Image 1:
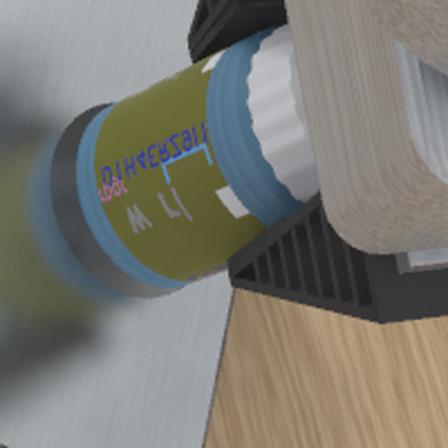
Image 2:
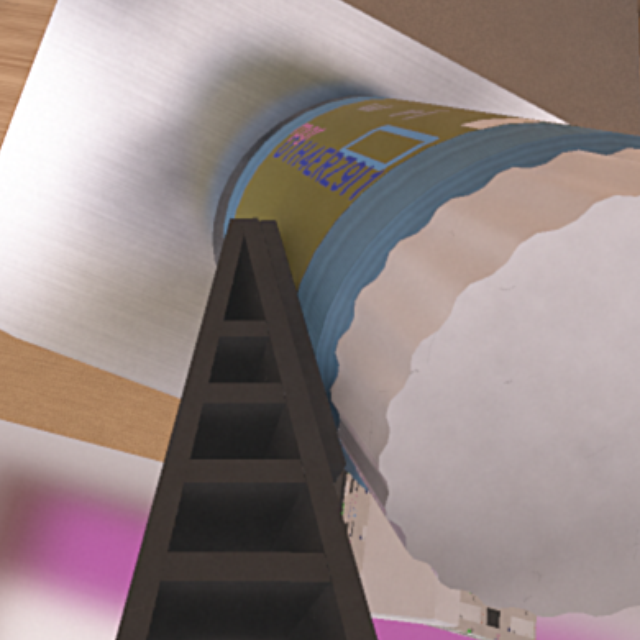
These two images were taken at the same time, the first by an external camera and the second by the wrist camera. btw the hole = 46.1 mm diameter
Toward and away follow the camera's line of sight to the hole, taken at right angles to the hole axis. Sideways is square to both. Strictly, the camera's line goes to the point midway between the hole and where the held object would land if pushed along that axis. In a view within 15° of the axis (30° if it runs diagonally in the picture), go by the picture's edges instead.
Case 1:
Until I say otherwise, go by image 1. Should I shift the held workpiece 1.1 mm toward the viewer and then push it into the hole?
No. Swing the held workpiece's back end 5 deg toward the viewer, pivoting on its leading end. Then make that move, and push it straight in.
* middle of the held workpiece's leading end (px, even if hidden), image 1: (146, 196)
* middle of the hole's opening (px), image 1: (135, 199)
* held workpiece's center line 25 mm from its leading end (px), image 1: (221, 164)
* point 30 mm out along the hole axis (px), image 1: (215, 163)
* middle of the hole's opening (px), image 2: (337, 227)
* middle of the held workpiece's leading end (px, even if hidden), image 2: (345, 226)
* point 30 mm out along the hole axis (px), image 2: (413, 297)
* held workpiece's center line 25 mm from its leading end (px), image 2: (407, 269)
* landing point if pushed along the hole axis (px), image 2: (339, 220)
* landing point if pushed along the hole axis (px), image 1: (139, 199)
